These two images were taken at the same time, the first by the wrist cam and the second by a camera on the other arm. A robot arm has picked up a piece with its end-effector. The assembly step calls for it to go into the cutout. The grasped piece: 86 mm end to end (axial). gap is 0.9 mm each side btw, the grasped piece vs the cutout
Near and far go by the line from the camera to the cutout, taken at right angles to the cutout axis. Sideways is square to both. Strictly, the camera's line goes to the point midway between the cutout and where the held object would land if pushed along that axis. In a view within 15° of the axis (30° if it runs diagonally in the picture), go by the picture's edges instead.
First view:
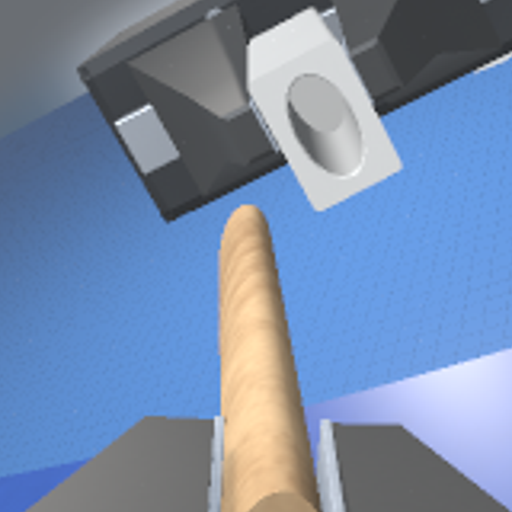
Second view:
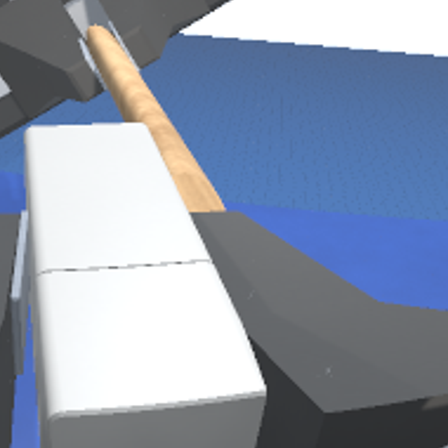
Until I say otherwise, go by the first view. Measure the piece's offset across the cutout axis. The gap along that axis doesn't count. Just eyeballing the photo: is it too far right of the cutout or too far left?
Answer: It's too far left.

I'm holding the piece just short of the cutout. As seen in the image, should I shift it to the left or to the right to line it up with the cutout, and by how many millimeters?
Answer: To the right, 16 mm

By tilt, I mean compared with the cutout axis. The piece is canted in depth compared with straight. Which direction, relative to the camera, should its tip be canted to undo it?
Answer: Toward the camera

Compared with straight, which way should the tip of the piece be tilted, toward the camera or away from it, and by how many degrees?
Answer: Toward the camera, 2.5°

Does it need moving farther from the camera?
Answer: No.

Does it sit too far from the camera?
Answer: Yes.

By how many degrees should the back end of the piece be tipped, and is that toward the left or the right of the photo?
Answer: 2.1°, toward the left.

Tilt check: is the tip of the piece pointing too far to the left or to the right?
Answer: left

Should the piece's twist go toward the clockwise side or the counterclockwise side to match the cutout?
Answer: counterclockwise
